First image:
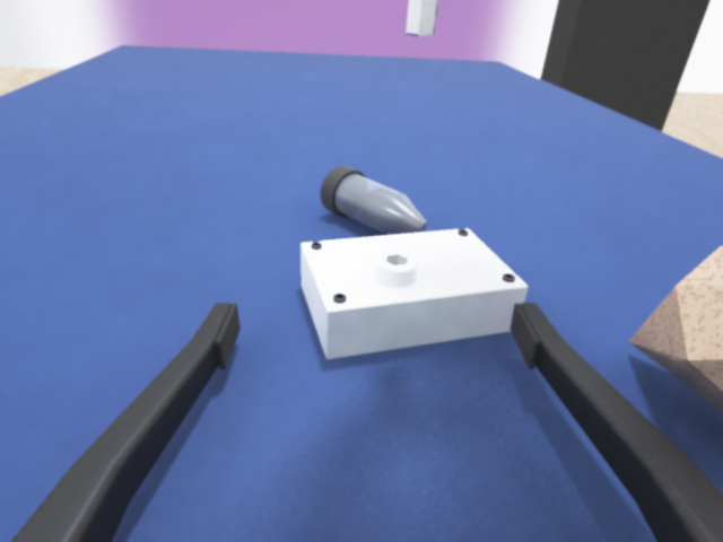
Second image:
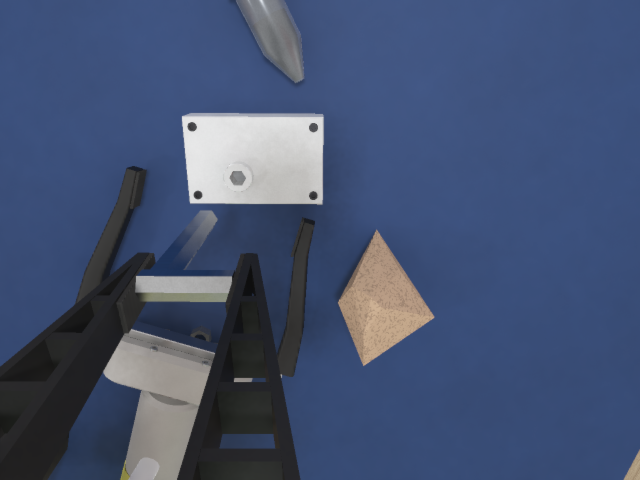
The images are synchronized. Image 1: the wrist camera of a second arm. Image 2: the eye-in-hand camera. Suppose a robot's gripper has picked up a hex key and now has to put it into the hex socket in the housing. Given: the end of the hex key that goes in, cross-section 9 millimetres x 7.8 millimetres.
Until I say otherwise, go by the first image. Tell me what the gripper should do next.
It's lined up and straight, so push it straight in.
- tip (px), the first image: (420, 35)
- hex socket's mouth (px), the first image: (396, 259)
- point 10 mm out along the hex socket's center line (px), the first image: (399, 236)
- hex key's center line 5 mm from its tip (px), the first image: (422, 15)
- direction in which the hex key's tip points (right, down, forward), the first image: [-0.05, 0.86, 0.51]
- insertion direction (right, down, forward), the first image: [-0.05, 0.85, 0.52]
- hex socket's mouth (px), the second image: (237, 178)
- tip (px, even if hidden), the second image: (207, 219)
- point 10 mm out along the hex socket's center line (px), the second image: (234, 182)
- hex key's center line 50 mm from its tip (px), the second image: (169, 268)
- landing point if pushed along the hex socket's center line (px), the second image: (237, 177)
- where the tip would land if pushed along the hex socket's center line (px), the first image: (396, 259)
